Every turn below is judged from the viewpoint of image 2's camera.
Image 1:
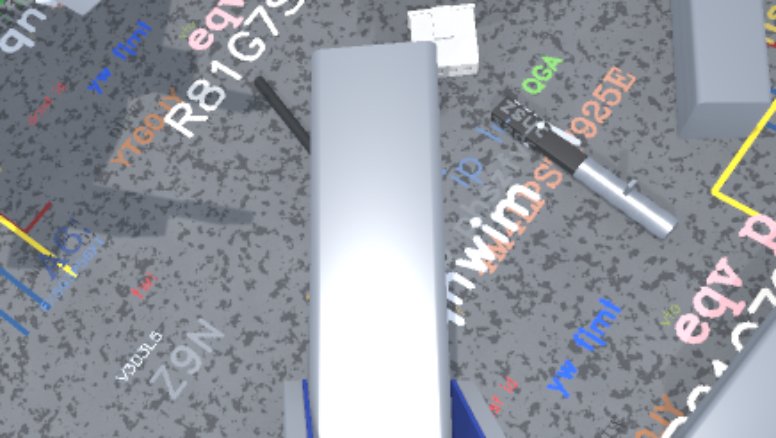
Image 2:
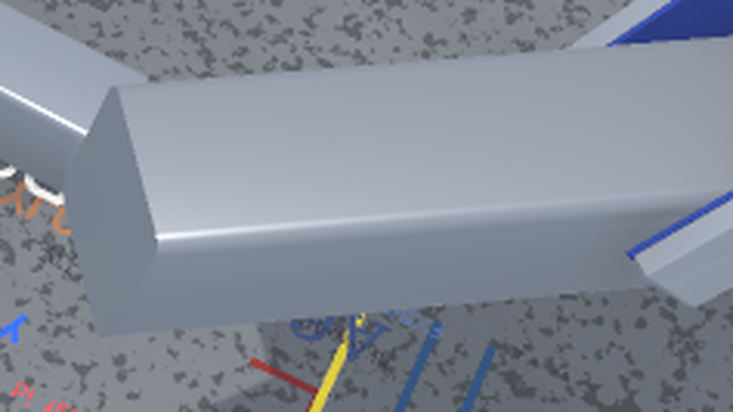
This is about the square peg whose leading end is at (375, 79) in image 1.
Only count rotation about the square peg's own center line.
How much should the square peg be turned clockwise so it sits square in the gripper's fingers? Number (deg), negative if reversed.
-10
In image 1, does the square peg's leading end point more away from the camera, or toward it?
away
